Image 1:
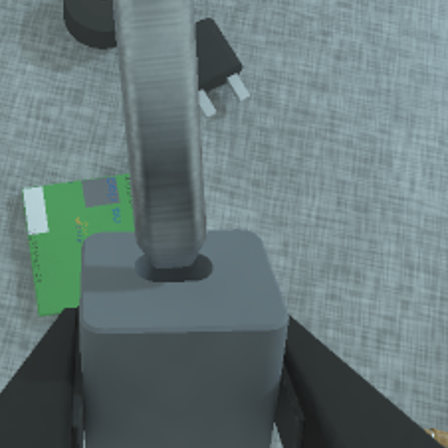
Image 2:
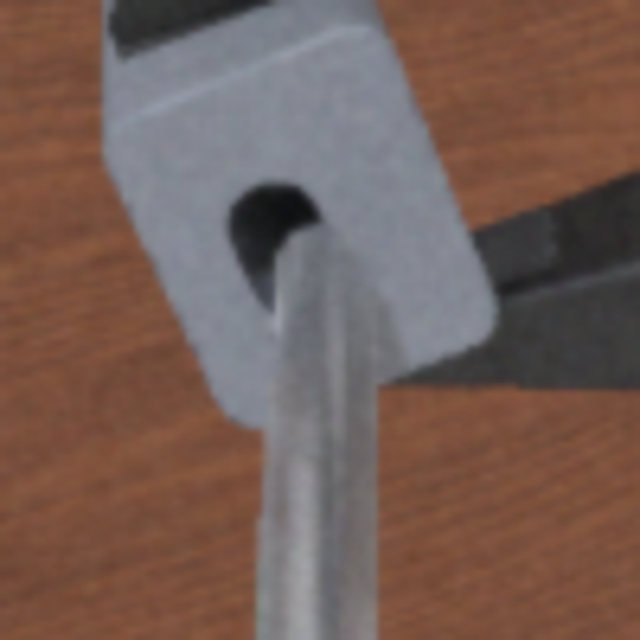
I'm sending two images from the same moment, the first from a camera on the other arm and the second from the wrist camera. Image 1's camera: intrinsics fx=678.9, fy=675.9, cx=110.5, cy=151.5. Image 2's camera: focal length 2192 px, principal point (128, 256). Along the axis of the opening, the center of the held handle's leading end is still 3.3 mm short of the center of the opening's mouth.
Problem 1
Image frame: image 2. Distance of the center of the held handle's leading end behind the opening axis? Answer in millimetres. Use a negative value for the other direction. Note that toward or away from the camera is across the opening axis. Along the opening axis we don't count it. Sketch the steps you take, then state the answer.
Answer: Image 2: leading end at (329, 257), opening at (285, 250)
Image 1: leading end at (173, 262), opening at (173, 266)
Let g be the gap along the axis, d the offset away from image 2's camera, and s the offset to the right in image 2
s ≈ 3.2 mm
In image 2 it looks 1.2 mm out along the axis: 0.41 g + 0.91 d - 0.02 s = 1.2
In image 1 it looks 0.6 mm out along the axis: 0.79 g + 0.03 d - 0.61 s = 0.6
Solving: g = 3.2 mm, d = -0.1 mm
Final answer: -0.1
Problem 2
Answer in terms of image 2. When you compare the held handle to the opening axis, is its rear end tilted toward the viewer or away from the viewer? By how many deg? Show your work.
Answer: Leading end at (329, 257)
30 mm back along its center line: (321, 494)
If it were straight, that would be at (375, 442)
The difference has a component of 42.2 px away from the viewer
At about 13.34 px/mm, that's 42.2 / 13.34 = 3.2 mm
Its rear end leans asin(3.2 / 30) = 6° that way, so its leading end points toward the viewer
Final answer: away, 6 degrees
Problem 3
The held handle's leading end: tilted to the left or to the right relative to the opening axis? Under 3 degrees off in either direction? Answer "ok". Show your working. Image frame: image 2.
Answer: Leading end at (329, 257)
30 mm back along its center line: (321, 494)
If it were straight, that would be at (375, 442)
The difference has a component of 64.6 px to the left
At about 15.32 px/mm, that's 64.6 / 15.32 = 4.2 mm
Its rear end leans asin(4.2 / 30) = 8° that way, so its leading end points to the right
Final answer: right
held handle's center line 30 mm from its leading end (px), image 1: (157, 64)
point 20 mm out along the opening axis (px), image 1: (177, 153)
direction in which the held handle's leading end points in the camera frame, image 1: [0.10, 0.94, 0.33]
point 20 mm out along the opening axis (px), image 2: (308, 363)
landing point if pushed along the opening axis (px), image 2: (325, 240)
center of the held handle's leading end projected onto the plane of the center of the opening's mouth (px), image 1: (172, 279)
